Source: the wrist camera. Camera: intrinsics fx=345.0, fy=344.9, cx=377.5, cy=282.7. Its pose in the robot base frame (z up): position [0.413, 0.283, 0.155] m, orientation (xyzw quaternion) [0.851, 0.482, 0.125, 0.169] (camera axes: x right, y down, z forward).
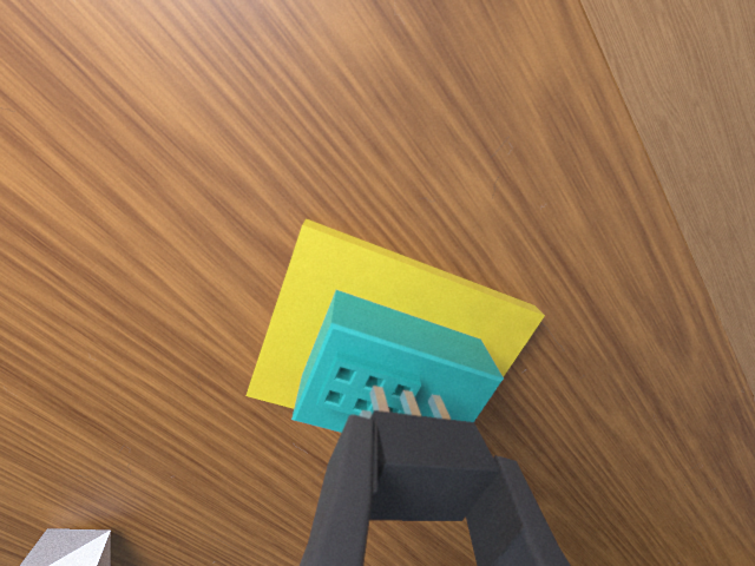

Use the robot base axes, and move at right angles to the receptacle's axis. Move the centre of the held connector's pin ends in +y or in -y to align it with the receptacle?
-y
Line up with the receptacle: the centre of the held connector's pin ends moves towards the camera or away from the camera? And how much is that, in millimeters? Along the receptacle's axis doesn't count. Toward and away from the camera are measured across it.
0 mm
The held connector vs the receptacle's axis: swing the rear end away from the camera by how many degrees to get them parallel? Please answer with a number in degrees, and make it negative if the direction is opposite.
-4
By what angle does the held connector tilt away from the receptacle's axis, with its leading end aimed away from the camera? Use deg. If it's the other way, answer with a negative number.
-4
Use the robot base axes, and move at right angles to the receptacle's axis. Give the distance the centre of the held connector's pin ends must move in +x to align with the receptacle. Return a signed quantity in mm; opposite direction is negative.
-5
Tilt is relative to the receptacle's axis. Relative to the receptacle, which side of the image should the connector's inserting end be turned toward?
Right
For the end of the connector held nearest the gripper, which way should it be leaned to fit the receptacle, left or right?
left
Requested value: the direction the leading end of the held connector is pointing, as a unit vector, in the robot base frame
[-0.13, -0.09, -0.99]
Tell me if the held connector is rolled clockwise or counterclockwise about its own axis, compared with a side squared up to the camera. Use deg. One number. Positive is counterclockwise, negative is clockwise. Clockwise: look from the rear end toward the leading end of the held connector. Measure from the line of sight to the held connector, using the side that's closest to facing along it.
-35
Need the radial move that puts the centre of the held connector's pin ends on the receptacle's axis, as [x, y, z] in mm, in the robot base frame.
[-4.8, -10.5, 0.0]
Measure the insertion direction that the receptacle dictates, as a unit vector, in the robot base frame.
[0.00, 0.00, -1.00]
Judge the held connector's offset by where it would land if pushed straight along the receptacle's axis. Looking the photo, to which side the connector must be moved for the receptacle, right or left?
Left
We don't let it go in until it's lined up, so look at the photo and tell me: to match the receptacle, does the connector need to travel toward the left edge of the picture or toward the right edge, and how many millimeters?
Toward the left edge, 12 mm
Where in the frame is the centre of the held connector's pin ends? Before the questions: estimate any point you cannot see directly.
(399, 406)
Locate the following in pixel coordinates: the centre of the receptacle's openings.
(368, 395)
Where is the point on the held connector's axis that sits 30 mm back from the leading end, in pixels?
(424, 483)
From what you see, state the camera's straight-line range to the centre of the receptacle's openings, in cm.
14.4 cm
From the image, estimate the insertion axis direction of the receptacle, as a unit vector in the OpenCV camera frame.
[-0.05, -0.41, 0.91]
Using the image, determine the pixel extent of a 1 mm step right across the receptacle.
2.5
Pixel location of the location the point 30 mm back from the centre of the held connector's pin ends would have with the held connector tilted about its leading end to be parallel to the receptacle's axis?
(410, 480)
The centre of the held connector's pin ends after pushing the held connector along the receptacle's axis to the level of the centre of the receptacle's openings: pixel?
(397, 392)
